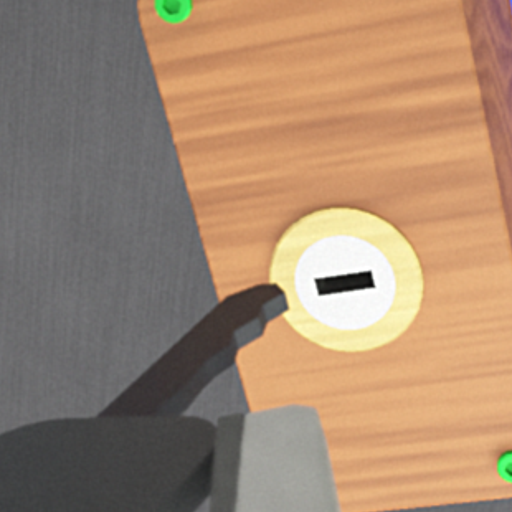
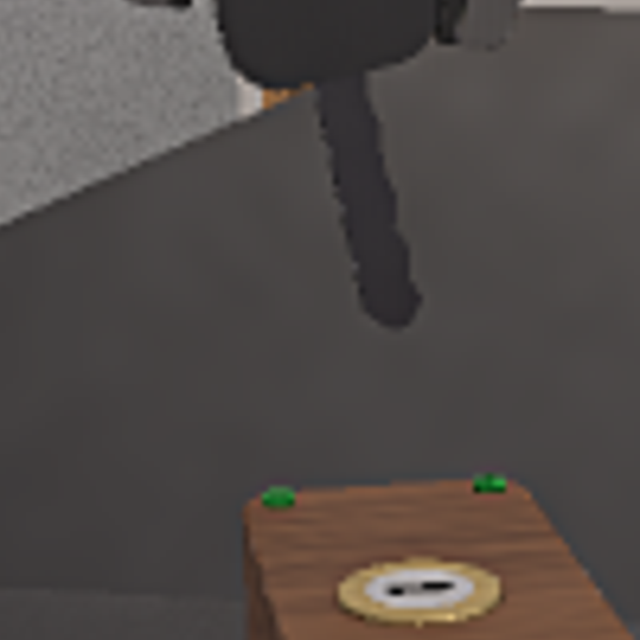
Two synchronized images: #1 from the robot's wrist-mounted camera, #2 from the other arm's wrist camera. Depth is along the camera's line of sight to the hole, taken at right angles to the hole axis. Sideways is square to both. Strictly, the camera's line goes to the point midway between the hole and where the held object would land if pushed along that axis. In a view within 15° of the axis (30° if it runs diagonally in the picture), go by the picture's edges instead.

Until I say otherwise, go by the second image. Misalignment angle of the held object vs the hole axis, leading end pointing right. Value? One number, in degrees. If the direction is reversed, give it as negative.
12
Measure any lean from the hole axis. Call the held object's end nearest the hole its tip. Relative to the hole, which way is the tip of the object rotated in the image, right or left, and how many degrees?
Right, 12 degrees
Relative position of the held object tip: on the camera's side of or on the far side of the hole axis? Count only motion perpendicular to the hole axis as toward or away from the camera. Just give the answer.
Far side
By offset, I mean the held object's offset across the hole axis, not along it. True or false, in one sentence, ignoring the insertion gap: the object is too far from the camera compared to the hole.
True, it is too far from the camera.
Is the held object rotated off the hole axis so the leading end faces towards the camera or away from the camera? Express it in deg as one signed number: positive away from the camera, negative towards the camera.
1
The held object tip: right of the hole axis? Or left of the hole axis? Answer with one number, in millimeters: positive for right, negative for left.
-2
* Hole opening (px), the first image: (344, 283)
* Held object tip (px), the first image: (269, 291)
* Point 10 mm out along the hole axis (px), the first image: (330, 313)
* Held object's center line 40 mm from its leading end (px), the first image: (87, 469)
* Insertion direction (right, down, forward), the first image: [0.17, -0.41, 0.89]
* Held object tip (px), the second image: (398, 326)
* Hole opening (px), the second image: (420, 588)
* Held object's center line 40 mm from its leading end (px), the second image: (330, 19)
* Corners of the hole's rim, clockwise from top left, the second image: (385, 587), (450, 582), (454, 590), (389, 595)
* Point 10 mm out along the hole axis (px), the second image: (418, 513)
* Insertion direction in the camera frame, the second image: [-0.03, 0.93, 0.37]
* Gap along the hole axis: 31 mm
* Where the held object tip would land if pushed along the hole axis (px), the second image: (402, 556)
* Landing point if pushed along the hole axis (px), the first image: (322, 198)
